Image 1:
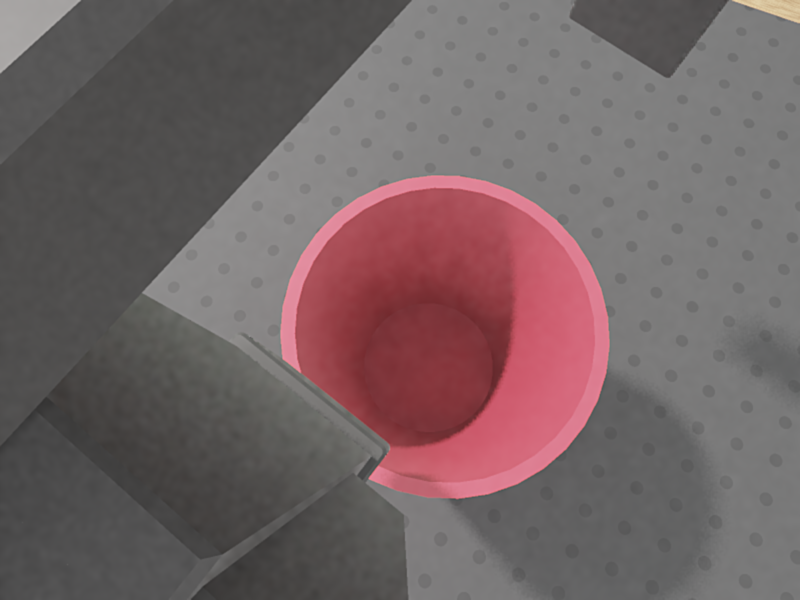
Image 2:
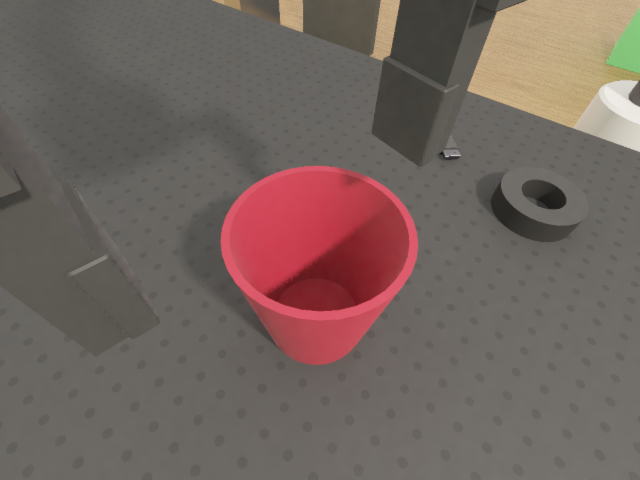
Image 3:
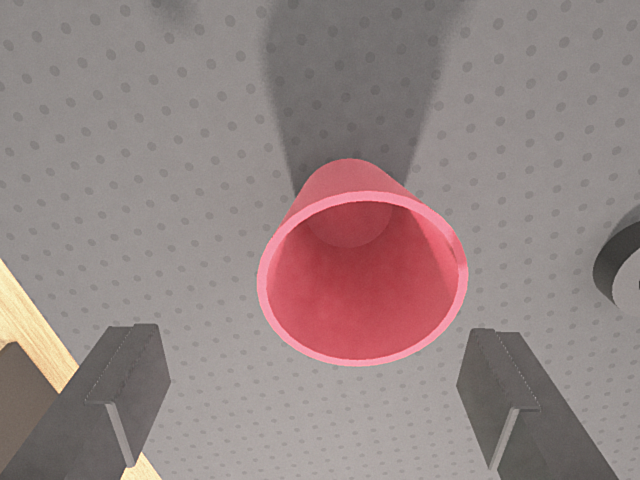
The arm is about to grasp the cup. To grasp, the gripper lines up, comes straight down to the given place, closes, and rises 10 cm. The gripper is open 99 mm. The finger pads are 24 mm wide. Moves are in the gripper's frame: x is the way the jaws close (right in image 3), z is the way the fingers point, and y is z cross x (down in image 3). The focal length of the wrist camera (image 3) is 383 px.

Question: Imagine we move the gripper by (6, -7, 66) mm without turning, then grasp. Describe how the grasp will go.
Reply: A finger hits the cup on the way in.

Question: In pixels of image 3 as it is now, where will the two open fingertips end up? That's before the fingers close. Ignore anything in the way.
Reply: (226, 242) and (432, 245)

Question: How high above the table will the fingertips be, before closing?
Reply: 50 mm
